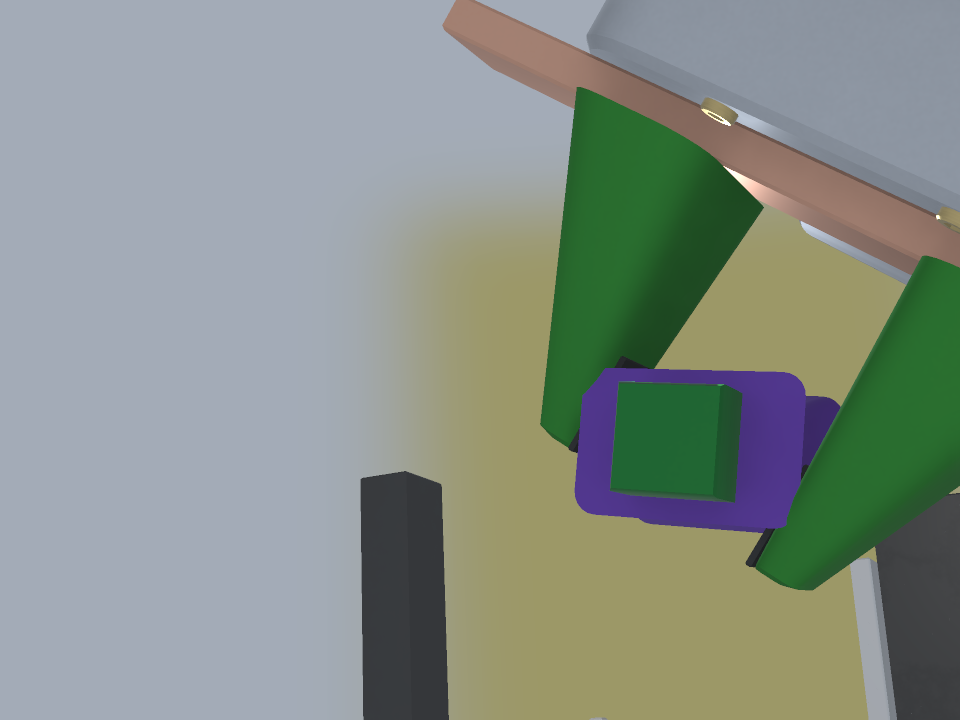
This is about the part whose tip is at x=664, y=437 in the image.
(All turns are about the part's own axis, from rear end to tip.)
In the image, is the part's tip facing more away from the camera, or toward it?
Toward
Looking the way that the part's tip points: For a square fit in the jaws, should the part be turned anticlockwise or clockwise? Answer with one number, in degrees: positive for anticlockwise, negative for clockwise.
27
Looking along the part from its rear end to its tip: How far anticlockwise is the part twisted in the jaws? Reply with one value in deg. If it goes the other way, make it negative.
-27
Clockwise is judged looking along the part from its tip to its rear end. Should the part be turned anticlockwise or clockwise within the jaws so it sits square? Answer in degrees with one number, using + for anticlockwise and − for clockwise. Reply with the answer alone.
-27
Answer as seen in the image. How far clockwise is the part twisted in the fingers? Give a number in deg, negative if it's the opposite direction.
-27
